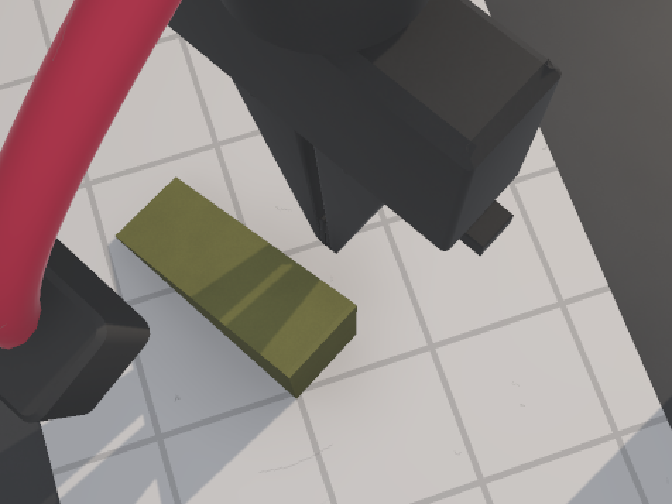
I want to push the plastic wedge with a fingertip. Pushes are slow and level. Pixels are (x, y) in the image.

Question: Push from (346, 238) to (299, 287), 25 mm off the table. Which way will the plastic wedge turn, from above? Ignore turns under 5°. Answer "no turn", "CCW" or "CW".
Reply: CW
